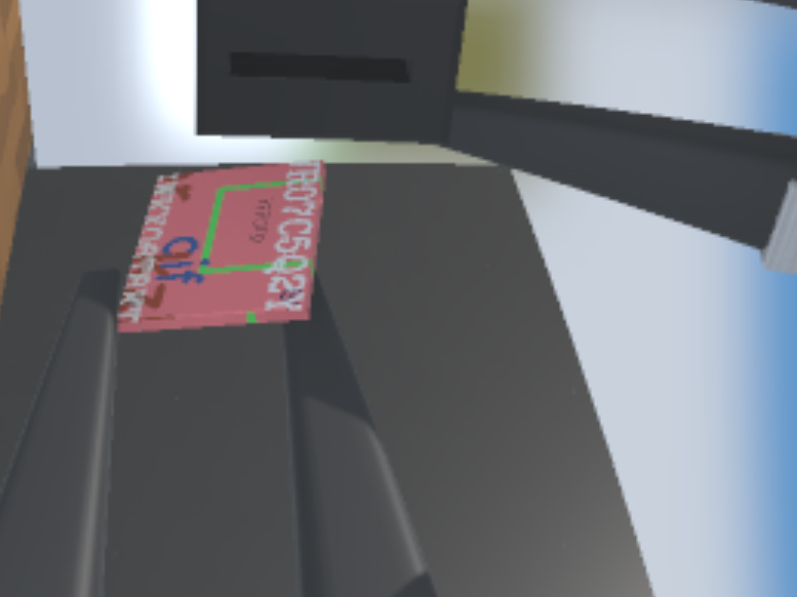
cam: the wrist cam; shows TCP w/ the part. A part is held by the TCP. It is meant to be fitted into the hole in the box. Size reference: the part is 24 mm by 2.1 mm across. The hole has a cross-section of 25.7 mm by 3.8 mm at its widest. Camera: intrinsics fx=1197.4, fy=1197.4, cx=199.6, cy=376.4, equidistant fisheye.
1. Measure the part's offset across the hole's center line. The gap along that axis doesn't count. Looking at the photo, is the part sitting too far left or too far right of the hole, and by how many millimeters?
Too far left, 11 mm

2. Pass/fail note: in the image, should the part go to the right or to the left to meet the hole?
To the right

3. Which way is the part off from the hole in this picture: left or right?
left

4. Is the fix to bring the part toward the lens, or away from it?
Toward the lens, 13 mm.

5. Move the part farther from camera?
No

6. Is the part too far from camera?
Yes

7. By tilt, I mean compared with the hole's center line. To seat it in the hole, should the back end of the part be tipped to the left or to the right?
right

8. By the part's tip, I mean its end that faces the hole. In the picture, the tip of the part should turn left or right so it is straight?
left

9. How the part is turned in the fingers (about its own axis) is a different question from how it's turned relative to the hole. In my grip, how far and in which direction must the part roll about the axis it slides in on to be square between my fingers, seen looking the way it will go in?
13° clockwise

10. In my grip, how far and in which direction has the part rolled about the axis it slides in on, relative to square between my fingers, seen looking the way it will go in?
13° counterclockwise

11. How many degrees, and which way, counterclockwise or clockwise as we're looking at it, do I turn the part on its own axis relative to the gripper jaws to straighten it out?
13 degrees clockwise

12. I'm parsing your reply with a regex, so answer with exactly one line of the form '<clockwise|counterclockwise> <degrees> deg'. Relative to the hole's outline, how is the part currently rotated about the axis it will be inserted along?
counterclockwise 13 deg
